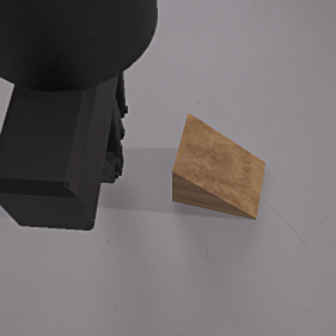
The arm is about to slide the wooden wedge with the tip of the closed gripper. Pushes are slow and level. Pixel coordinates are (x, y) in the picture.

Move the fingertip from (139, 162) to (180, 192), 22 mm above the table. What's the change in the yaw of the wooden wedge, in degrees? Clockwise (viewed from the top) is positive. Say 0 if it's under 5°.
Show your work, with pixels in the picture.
In the picture, it goes mostly right.
The center of mass is at (209, 170). Projected to the push's height, it's at (210, 165).
The push's line passes below the center of mass.
Pushing right, below the center of mass, turns it counterclockwise.
Answer: -25
